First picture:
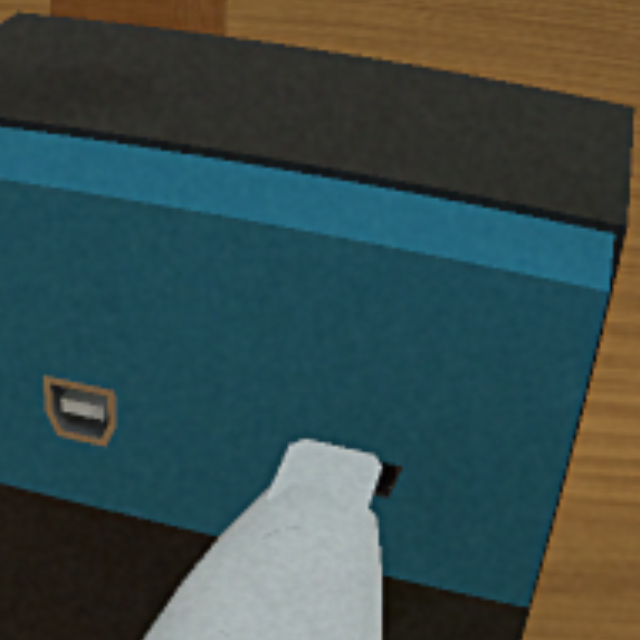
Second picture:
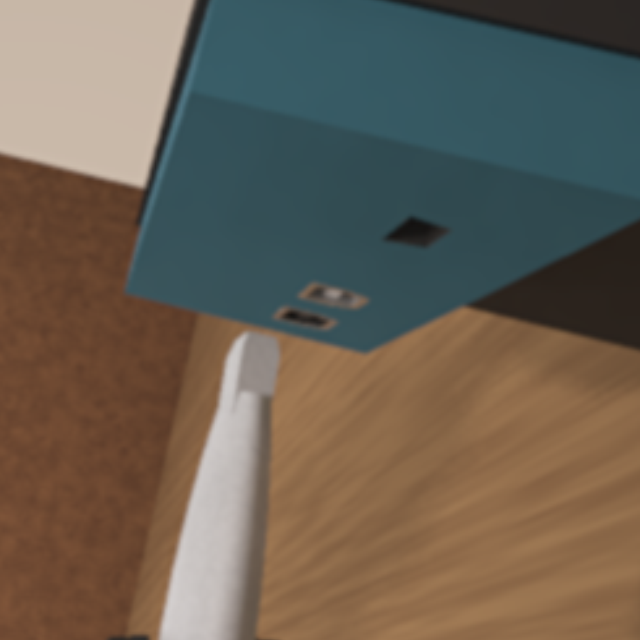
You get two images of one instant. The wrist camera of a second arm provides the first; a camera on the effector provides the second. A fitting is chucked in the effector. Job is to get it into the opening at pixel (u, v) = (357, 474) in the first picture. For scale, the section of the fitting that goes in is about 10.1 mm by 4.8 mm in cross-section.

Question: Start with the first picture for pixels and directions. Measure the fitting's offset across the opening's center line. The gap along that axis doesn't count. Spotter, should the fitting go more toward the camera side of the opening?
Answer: No
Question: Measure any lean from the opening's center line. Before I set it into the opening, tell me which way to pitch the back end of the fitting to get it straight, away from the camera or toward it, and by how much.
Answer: Toward the camera by 3.9°
